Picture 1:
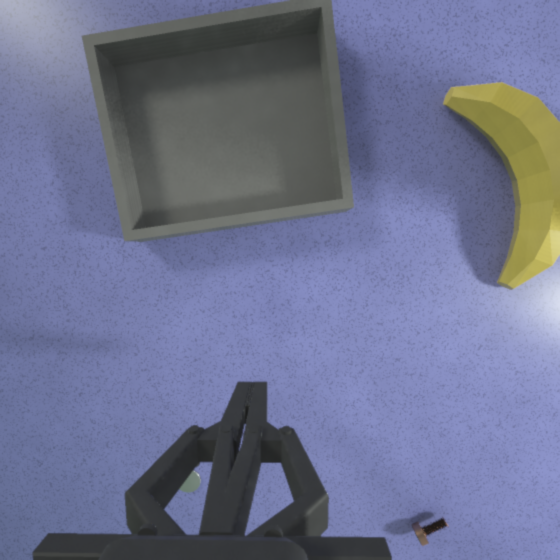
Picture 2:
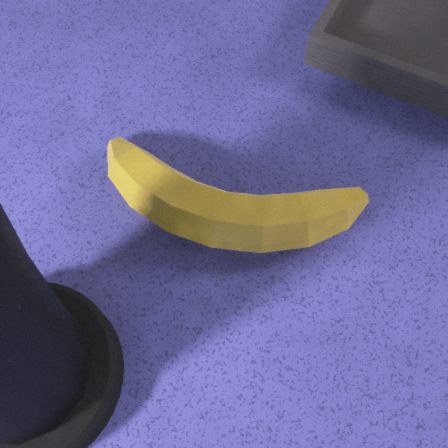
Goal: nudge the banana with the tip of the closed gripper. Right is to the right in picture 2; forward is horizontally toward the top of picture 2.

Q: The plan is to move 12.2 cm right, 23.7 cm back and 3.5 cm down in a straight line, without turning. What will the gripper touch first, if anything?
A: Nothing
